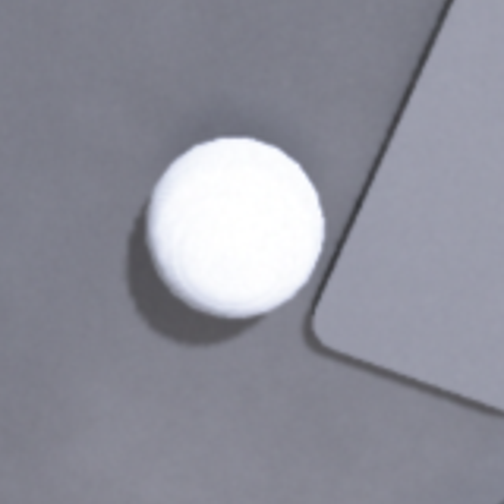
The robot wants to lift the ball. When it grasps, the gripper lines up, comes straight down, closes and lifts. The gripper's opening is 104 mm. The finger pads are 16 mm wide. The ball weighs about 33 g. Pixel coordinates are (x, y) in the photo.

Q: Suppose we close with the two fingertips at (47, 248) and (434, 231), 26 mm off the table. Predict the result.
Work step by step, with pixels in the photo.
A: Way in: clear.
The fingers overlap it by 21 mm from their tips.
Width at the pads: 46 mm
Once gripped, the pads press on it about 10° from head-on.
Weight: about 33 g
Center of mass: (234, 229), 2 mm horizontally from the middle of where it's gripped
The pads can hold that.
Answer: It's held firmly, and lifts cleanly.
